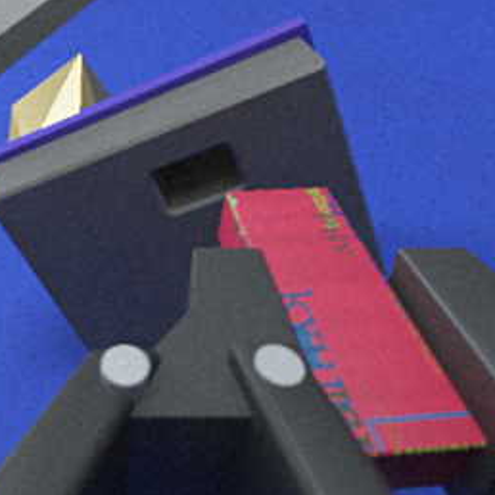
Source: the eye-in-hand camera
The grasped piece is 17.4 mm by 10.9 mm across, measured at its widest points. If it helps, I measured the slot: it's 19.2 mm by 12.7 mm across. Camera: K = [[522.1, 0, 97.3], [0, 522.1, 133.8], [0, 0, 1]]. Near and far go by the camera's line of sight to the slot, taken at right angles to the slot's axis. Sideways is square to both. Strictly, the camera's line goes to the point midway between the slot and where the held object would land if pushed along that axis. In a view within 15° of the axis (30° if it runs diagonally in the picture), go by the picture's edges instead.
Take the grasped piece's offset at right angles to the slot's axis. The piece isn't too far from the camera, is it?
No, it isn't.
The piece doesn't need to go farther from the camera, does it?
Yes, it does.
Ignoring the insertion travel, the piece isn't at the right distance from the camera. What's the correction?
Move it farther from the camera.
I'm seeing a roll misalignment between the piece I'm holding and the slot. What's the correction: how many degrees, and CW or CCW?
26° CCW
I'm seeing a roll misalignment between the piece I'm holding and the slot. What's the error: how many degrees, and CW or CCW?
26° CW
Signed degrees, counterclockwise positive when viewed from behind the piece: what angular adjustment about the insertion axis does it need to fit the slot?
+26
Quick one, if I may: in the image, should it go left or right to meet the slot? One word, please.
left
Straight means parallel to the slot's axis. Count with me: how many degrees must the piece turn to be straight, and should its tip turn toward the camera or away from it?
10 degrees, away from the camera.
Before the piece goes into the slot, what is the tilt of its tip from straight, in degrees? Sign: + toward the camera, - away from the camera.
+10°
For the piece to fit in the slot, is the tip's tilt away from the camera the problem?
No
